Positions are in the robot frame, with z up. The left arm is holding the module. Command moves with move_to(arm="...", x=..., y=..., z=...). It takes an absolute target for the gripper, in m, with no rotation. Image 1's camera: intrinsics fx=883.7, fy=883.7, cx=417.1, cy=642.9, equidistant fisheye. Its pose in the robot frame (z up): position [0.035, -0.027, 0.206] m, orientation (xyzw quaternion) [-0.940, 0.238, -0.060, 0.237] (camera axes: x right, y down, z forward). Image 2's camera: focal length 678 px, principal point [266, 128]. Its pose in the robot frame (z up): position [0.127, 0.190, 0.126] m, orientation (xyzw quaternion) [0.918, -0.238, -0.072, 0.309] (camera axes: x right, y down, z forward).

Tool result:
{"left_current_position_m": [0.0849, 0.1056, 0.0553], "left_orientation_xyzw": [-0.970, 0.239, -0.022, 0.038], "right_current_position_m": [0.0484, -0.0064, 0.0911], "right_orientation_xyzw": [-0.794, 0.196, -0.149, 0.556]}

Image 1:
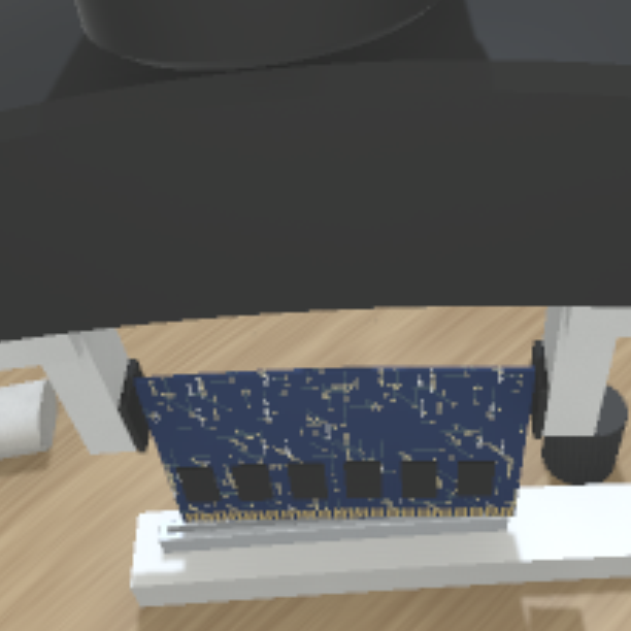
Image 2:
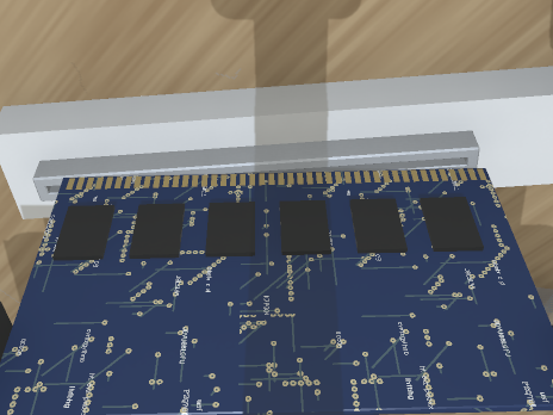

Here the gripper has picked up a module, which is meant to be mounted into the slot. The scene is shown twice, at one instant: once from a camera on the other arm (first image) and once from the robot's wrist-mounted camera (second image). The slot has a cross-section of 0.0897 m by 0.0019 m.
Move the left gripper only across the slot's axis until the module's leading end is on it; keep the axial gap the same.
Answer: move_to(arm="left", x=0.0810, y=0.1073, z=0.0553)

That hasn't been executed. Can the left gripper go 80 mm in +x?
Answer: move_to(arm="left", x=0.1649, y=0.1056, z=0.0553)

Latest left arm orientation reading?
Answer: [-0.970, 0.239, -0.022, 0.038]
